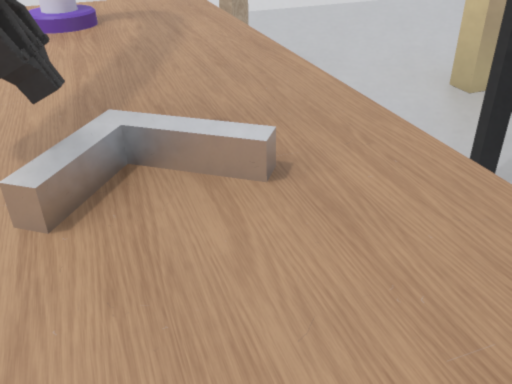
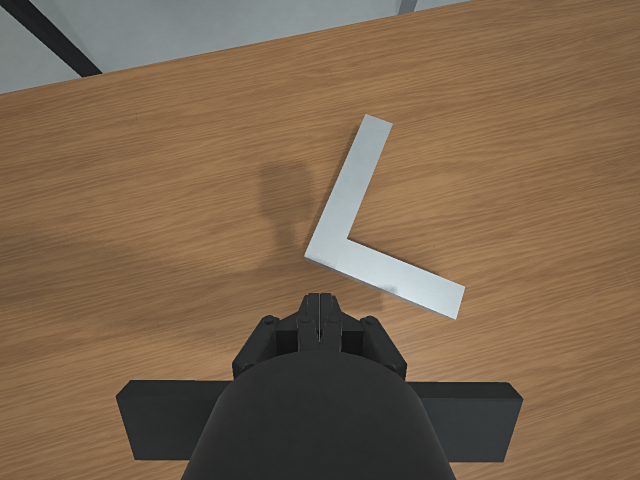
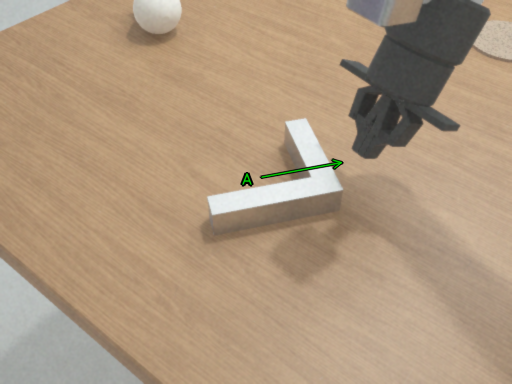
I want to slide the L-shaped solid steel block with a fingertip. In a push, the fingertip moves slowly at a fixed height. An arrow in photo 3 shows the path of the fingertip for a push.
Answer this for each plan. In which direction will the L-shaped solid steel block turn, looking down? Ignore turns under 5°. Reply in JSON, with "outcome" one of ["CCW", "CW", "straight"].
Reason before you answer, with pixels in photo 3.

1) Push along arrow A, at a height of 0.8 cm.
Center of mass: (289, 183)
Path: (261, 177) to (341, 162)
Looking along the push, its line passes 1.9 cm left of the center of mass.
Pushing on the left turns it clockwise.
Answer: {"outcome": "CW"}
